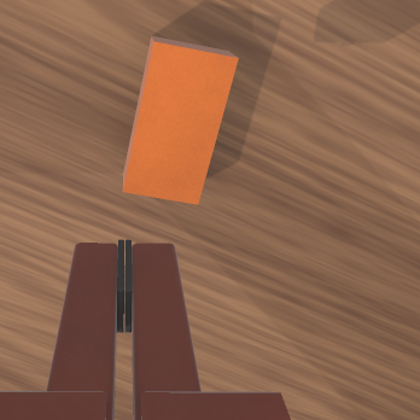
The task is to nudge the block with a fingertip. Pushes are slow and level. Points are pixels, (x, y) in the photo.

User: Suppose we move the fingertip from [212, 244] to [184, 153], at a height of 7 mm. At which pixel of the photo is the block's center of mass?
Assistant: [175, 121]

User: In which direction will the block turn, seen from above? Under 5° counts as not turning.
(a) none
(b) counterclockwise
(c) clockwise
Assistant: a
